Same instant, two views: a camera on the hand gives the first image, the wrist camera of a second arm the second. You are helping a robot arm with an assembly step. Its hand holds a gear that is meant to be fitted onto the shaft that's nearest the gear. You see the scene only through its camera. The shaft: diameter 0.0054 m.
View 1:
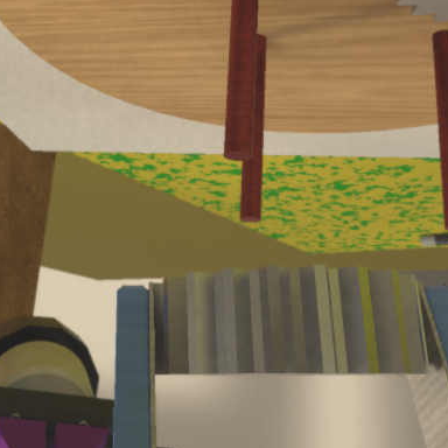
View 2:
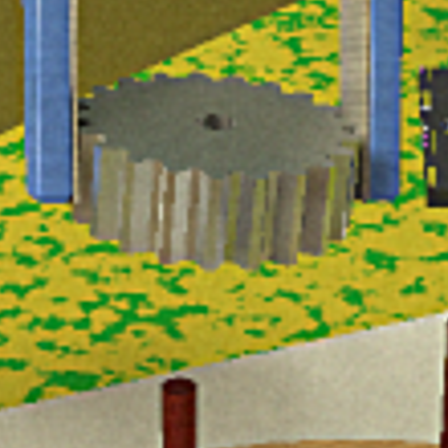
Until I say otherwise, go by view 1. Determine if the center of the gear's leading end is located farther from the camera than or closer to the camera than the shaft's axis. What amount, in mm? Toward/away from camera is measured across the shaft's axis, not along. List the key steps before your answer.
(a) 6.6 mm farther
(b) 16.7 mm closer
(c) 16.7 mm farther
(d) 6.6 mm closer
View 1: leading end at [279, 286], shaft at [238, 156]
View 2: leading end at [209, 209], shaft at [178, 386]
Let g be the gap along the axis, d the offset away from view 1's camera, and s the offset to the right in view 1
s ≈ 7.7 mm
In view 1 it looks 20.7 mm out along the axis: 0.94 g + 0.33 d - 0.01 s = 20.7
In view 2 it looks 25.6 mm out along the axis: 0.87 g - 0.47 d + 0.16 s = 25.6
Solving: g = 24.4 mm, d = -6.6 mm
So: d
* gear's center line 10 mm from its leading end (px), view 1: [283, 350]
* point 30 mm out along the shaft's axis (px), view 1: [230, 321]
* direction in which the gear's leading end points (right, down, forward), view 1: [0.00, -0.94, 0.33]
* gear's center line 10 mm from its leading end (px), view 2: [214, 145]
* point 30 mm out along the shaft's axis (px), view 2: [174, 200]
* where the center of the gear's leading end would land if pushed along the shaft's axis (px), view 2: [211, 356]
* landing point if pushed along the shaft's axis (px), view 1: [282, 144]

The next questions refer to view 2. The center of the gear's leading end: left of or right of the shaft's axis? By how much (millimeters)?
4.9 mm right

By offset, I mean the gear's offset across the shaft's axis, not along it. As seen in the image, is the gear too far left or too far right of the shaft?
Too far right
